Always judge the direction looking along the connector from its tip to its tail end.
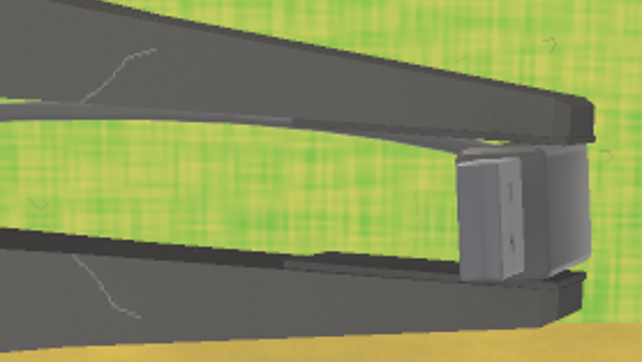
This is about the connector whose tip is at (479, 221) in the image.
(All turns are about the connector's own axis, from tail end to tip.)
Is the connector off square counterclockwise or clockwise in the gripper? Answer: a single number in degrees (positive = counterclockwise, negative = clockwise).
6
